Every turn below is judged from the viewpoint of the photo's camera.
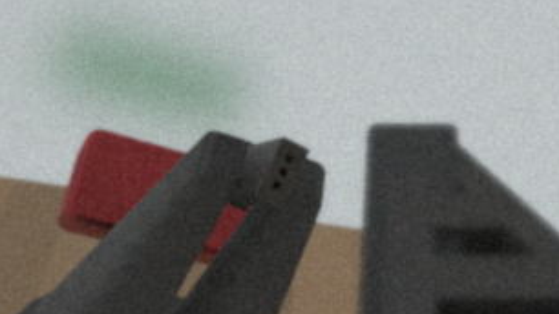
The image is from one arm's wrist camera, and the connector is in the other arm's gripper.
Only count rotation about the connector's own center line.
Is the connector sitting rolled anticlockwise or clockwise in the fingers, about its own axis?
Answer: clockwise
